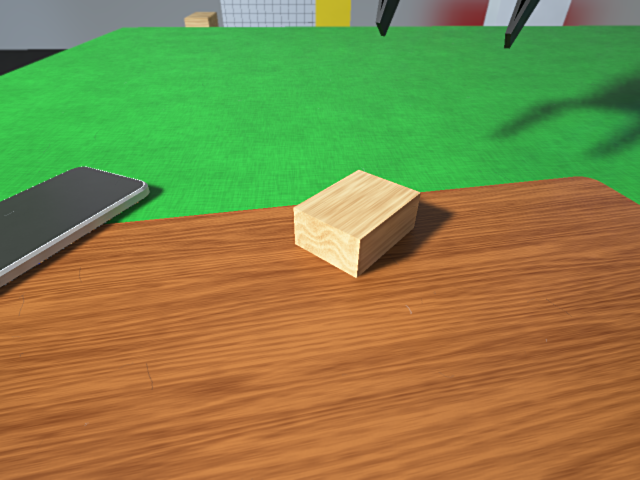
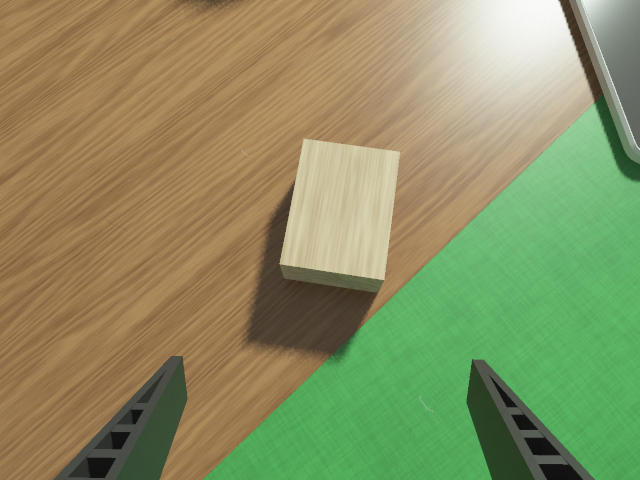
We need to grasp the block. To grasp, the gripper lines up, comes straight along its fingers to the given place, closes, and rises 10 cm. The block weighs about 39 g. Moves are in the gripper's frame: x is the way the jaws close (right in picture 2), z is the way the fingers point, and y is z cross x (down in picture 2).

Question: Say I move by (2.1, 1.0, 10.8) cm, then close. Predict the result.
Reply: A finger hits the block on the way in.

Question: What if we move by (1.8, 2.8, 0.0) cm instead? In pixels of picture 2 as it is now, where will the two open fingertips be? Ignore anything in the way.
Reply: (261, 464) and (523, 468)

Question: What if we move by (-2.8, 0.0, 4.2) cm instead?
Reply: (135, 295) and (350, 297)

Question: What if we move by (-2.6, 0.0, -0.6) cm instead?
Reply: (71, 391) and (366, 395)

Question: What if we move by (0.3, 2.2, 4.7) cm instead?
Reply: (234, 345) and (434, 347)

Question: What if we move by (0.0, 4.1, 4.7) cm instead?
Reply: (230, 389) and (422, 391)

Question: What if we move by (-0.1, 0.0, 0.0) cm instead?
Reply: (181, 377) and (465, 381)

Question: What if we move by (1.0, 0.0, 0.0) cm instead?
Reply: (227, 378) and (511, 381)

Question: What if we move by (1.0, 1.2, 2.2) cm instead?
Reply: (241, 366) and (479, 368)
